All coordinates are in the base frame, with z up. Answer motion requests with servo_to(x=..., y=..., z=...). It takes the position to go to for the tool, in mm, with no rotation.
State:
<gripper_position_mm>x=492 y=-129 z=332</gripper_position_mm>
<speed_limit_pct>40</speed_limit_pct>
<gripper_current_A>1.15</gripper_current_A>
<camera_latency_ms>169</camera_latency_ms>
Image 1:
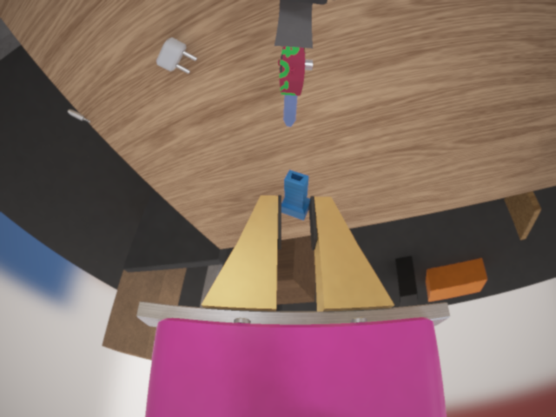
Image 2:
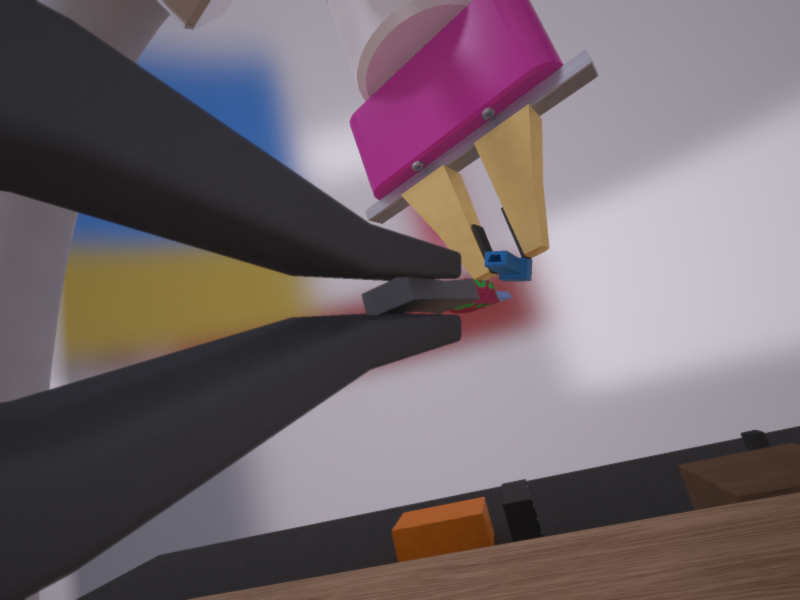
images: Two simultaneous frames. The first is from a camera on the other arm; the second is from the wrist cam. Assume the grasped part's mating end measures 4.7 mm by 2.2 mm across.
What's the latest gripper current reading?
1.15 A
